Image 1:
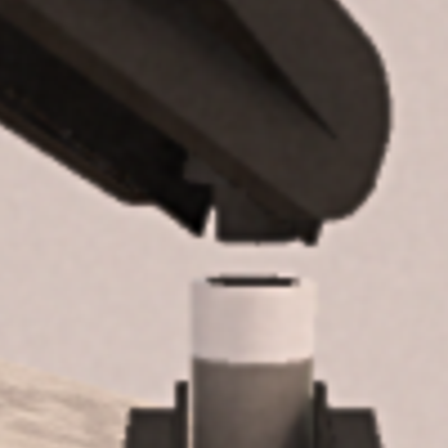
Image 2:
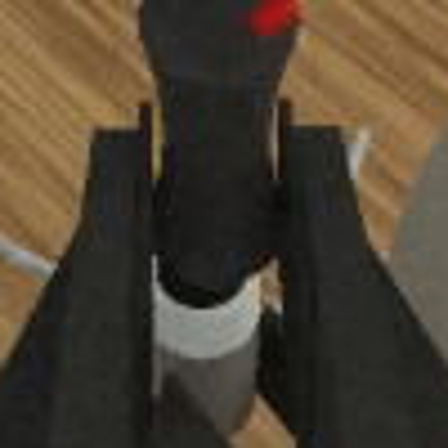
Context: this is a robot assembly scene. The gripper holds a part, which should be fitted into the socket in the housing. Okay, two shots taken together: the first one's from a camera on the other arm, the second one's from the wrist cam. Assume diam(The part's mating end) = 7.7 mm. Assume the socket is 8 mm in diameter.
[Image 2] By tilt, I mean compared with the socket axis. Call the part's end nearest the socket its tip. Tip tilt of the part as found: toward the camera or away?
As found, the tip is tilted 2° away from the camera.
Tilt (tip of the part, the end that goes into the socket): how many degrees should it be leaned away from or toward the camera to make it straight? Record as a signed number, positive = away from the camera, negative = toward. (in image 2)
-2°
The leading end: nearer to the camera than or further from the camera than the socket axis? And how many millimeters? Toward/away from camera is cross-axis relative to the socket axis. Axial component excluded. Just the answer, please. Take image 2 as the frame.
Nearer, 1.2 mm
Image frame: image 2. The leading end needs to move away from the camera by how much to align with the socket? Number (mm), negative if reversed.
1.2
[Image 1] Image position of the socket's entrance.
(253, 281)
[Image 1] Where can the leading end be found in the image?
(257, 239)
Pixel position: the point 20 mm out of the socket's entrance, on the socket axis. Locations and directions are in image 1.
(256, 57)
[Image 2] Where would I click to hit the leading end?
(215, 258)
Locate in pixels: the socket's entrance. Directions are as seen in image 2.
(201, 270)
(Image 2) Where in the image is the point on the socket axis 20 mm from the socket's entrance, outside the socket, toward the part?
(201, 141)
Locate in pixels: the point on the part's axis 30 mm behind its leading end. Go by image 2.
(217, 58)
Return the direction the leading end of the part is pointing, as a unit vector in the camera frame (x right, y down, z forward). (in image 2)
[0.01, 0.58, 0.82]
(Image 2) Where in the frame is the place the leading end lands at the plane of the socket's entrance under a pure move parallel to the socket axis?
(215, 281)
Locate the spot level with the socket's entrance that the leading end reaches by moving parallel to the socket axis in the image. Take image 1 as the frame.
(256, 283)
